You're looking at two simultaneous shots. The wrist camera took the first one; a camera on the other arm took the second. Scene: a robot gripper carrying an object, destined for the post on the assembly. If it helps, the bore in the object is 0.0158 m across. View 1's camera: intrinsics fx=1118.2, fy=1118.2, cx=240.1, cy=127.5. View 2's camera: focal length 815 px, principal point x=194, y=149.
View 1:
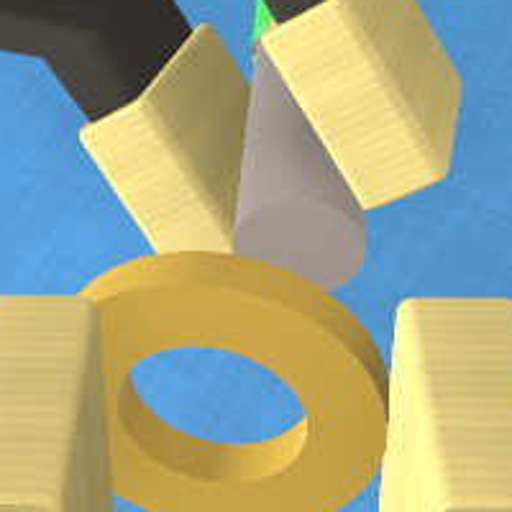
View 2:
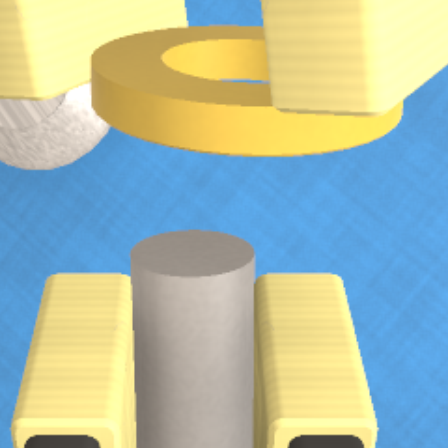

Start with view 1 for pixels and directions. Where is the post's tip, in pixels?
x=298, y=249
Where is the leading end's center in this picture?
x=220, y=380
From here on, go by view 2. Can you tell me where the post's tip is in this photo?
x=192, y=251
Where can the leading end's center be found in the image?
x=244, y=102
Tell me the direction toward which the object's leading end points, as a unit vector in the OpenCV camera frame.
[-0.02, 0.93, 0.36]
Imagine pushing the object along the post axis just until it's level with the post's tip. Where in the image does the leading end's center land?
x=244, y=263
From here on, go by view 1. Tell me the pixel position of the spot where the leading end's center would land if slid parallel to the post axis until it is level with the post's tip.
x=235, y=248
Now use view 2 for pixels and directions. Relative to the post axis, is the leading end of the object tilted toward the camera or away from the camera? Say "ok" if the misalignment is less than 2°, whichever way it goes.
away
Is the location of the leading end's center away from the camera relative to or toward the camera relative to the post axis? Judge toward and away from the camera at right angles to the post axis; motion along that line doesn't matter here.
toward
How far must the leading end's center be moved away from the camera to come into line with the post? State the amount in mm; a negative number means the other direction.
3.1
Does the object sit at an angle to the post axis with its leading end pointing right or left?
left
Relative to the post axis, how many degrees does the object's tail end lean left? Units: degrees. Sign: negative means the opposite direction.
-2
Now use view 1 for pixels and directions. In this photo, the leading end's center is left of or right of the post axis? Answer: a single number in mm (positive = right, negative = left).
-6.1
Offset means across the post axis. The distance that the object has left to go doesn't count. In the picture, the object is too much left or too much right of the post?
Too much left
